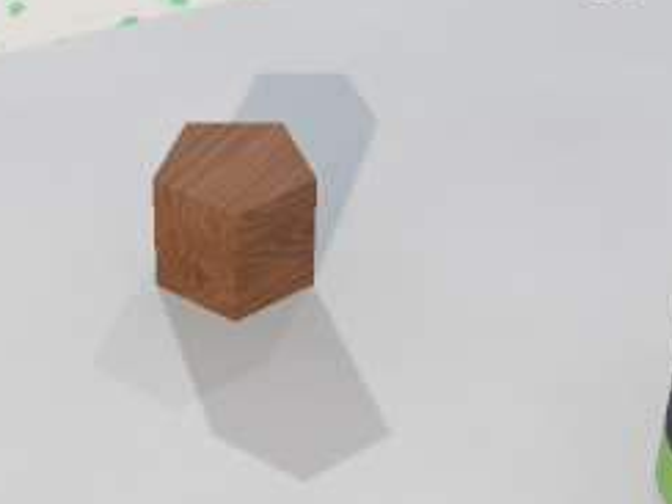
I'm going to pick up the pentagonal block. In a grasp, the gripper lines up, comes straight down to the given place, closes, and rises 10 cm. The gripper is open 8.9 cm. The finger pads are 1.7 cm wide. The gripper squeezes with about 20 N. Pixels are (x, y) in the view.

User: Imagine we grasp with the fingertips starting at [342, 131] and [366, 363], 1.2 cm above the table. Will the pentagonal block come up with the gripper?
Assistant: No
